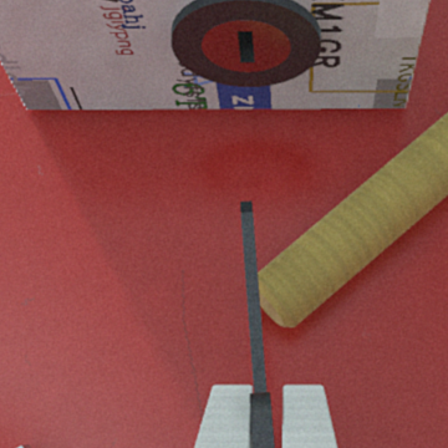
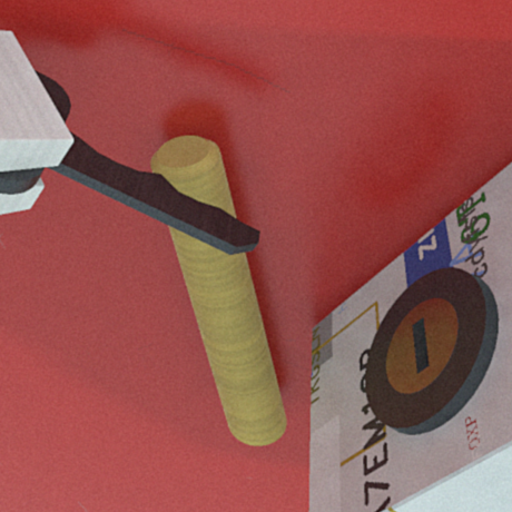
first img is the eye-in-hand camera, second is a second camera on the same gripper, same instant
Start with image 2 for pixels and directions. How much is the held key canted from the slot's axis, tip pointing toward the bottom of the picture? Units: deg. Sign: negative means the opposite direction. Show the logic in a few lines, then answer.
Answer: Tip at (256, 241)
20 mm back along its center line: (125, 178)
If it were straight, that would be at (129, 173)
The difference has a component of 7.0 px toward the bottom of the picture
At about 7.05 px/mm, that's 7.0 / 7.05 = 1.0 mm
Its tail end leans asin(1.0 / 20) = 3° that way, so its tip points toward the top of the picture
So: -3
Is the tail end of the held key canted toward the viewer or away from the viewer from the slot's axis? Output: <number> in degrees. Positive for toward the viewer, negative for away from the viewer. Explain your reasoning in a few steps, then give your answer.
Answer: If it were straight, the held key would be seen about 71° from end-on
It's seen about 75° from end-on
Its tail end leans 75 - 71 = 4° away from the viewer, so its tip points toward the viewer
So: -4
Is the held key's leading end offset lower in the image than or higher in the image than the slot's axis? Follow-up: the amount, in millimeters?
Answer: 1.9 mm higher
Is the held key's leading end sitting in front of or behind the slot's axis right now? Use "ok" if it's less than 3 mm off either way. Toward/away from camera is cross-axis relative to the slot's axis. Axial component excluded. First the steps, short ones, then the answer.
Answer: Image 2: tip at (256, 241), slot at (420, 345)
Image 1: tip at (246, 204), slot at (246, 47)
Let g be the gap along the axis, d the offset away from image 2's camera, and s the offset downward in image 2
s ≈ -1.9 mm
In image 2 it looks 23.0 mm out along the axis: 0.87 g + 0.5 d = 23.0
In image 1 it looks 0.3 mm across the axis (right is positive): 0.69 d + 0.73 s = 0.3
Solving: g = 25.0 mm, d = 2.4 mm
So: ok
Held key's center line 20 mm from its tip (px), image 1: (255, 329)
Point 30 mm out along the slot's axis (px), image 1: (244, 226)
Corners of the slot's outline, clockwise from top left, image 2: (412, 325), (423, 317), (429, 366), (417, 374)
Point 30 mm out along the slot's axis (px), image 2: (223, 239)
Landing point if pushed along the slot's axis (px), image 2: (418, 327)
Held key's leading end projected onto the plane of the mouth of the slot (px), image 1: (248, 58)
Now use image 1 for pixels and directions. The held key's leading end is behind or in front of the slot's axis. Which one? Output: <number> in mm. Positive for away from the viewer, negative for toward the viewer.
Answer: +3.2
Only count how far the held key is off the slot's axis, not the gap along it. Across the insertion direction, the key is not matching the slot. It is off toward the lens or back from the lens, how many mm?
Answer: Back from the lens, 3.2 mm.
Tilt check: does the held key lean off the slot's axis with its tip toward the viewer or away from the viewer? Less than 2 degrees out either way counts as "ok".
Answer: ok
